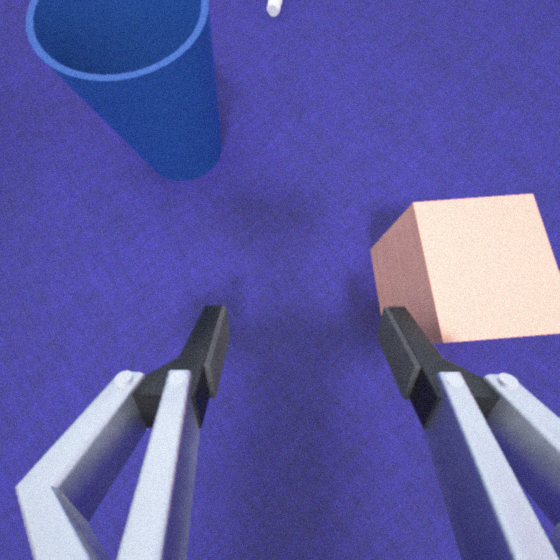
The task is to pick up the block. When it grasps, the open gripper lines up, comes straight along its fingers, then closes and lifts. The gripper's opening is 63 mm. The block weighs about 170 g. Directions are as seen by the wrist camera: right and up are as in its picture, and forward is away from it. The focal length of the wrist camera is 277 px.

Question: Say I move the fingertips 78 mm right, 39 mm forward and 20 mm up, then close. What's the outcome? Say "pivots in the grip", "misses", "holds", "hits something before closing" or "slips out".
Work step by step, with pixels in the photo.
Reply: Open fingertips: (381, 274) and (495, 275)
Their height above the table: 20 mm
Way in: clear.
The fingers overlap it by 55 mm from their tips.
Width at the pads: 55 mm
Once gripped, the pads press on it head-on.
Weight: about 170 g
Center of mass: (448, 280)
The pads can hold that.
Answer: holds
